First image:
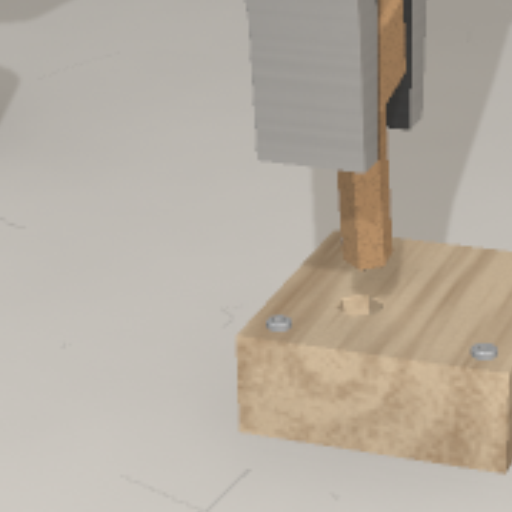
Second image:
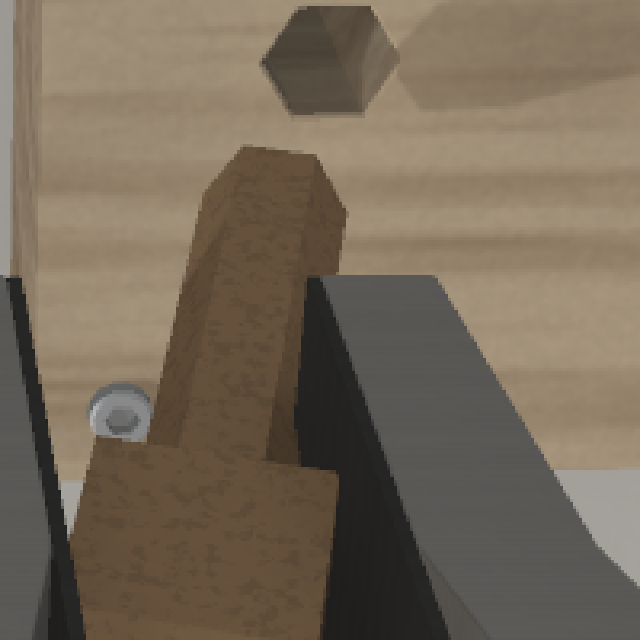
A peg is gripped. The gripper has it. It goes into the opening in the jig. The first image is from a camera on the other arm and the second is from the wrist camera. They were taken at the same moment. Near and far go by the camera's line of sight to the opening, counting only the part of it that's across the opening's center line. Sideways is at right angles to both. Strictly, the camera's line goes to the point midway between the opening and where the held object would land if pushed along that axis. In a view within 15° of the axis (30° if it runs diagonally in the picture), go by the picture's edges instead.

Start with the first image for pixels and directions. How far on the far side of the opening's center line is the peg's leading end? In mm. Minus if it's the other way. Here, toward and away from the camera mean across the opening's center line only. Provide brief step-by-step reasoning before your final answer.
The first image: tip at (367,256), opening at (360,305)
The second image: tip at (275,199), opening at (332,62)
Let g be the gap along the axis, d the offset away from the first image's camera, and s the offset to the right in the first image
s ≈ 1.3 mm
In the first image it looks 8.0 mm out along the axis: 0.91 g + 0.41 d = 8.0
In the second image it looks -6.1 mm across the axis (right is positive): 1.0 d - 0.08 s = -6.1
Solving: g = 11.5 mm, d = -6.0 mm
=> -6.0
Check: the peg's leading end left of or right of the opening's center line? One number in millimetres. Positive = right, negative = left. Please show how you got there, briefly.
Tip at (367,256), opening at (360,305)
Gap along the axis ≈ 11.4 mm
Pushed straight in, it lands at (368,320)
Its miss has a component of 7.5 px right
Scale that way ≈ 5.95 px/mm
Offset = 7.5 / 5.95 = 1.3 mm
=> +1.3
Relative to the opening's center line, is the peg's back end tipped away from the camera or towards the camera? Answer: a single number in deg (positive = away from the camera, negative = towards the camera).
-15
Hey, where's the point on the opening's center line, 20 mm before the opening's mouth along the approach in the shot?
(360,194)
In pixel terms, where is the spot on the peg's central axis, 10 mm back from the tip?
(365,207)
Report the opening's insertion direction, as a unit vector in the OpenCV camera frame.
[0.01, 0.91, 0.41]
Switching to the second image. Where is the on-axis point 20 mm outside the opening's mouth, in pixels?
(400,226)
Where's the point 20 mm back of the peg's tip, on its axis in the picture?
(238,396)
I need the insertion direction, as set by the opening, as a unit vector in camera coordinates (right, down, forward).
[0.00, -0.39, 0.92]
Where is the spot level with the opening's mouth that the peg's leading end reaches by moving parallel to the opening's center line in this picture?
(243,108)
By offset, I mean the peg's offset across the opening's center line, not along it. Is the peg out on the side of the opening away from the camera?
Yes
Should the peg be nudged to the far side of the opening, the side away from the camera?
No
